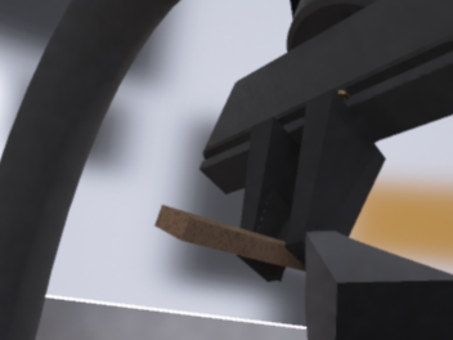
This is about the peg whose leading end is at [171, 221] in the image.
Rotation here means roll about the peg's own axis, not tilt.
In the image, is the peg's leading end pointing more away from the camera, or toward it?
toward

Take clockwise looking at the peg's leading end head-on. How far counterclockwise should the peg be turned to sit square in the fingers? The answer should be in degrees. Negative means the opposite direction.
28

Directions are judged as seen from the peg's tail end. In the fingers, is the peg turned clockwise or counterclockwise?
counterclockwise
